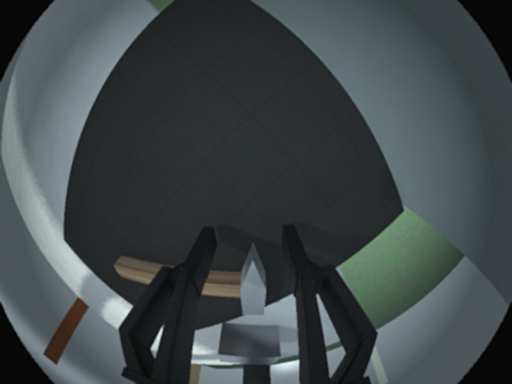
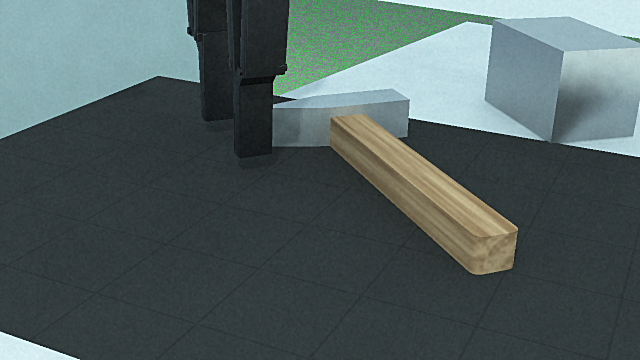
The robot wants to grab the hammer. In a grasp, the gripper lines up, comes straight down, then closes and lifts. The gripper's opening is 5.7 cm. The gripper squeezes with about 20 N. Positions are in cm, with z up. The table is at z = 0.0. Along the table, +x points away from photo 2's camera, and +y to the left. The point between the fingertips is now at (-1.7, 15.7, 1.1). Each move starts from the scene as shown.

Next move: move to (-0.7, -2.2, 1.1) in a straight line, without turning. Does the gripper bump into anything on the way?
Yes

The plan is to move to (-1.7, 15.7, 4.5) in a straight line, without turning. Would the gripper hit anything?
No

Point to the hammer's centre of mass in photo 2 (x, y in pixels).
(350, 123)

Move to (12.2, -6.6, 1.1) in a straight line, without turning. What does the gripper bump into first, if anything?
The hammer

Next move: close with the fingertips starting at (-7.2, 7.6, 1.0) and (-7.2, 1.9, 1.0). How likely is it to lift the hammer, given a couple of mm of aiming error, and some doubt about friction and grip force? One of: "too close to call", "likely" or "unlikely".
too close to call

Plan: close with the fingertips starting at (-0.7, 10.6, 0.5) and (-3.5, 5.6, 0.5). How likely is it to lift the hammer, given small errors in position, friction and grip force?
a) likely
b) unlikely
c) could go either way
b

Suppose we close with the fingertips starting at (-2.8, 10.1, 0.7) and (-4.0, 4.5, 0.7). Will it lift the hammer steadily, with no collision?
Yes.

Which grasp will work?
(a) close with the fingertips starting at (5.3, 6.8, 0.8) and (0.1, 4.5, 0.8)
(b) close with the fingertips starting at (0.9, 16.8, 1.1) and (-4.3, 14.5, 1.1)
(a)

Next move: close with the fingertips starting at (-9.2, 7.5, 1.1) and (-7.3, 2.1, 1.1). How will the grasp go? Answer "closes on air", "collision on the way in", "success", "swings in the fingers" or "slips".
swings in the fingers

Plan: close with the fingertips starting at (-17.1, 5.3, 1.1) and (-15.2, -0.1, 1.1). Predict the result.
It swings in the fingers, since they grip too far from its center of mass.

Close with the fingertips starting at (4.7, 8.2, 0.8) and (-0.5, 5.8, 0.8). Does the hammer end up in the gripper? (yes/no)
yes

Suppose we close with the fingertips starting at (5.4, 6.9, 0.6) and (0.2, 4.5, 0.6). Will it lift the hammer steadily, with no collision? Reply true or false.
true

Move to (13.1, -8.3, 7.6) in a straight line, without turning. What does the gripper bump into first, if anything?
The solid steel block
